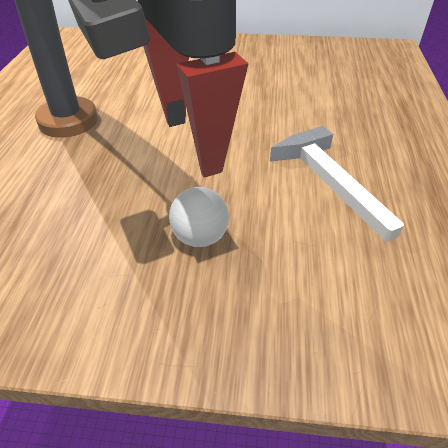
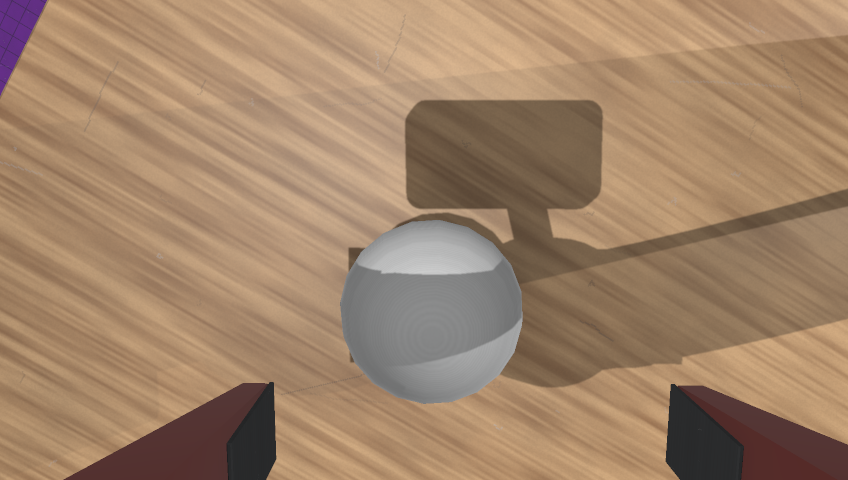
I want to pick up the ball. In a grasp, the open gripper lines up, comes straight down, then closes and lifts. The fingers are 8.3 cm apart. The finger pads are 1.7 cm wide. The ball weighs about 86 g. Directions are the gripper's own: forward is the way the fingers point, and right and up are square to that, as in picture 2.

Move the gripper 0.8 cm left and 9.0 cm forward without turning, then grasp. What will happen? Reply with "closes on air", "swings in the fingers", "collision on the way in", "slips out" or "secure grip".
secure grip

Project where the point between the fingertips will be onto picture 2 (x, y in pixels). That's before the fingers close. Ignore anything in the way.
(430, 311)
